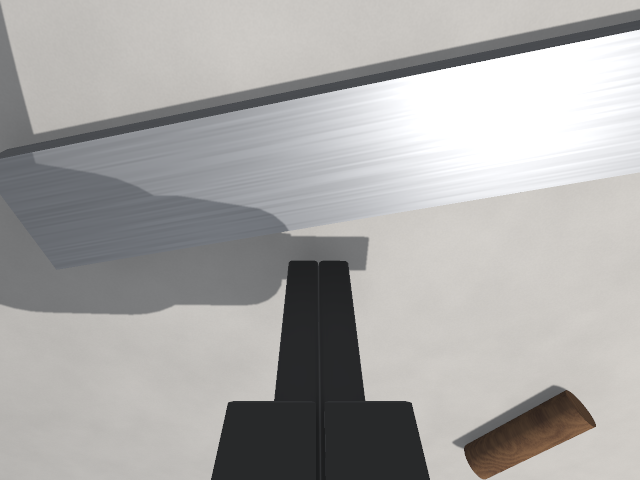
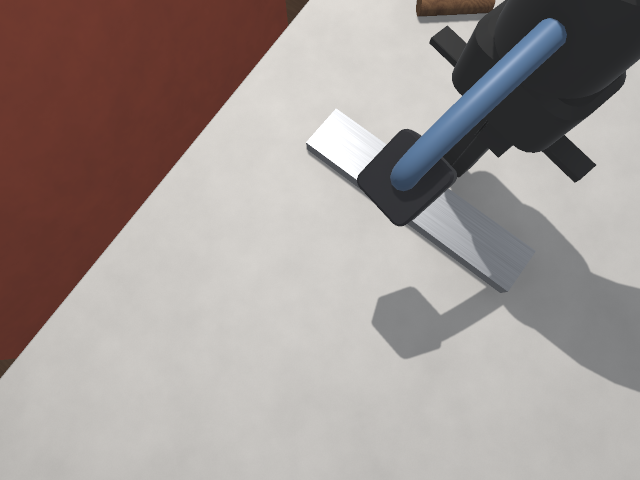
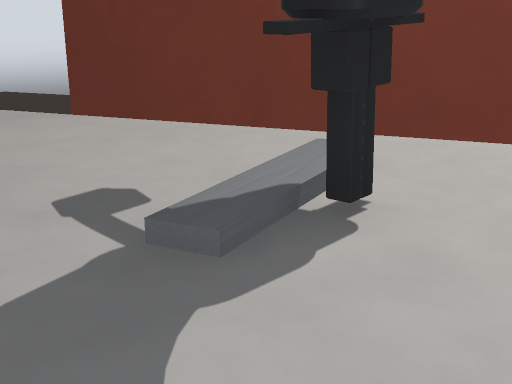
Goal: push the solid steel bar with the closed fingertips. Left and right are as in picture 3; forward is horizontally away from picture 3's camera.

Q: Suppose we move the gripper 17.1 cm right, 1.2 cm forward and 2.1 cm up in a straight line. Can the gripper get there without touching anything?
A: Yes.
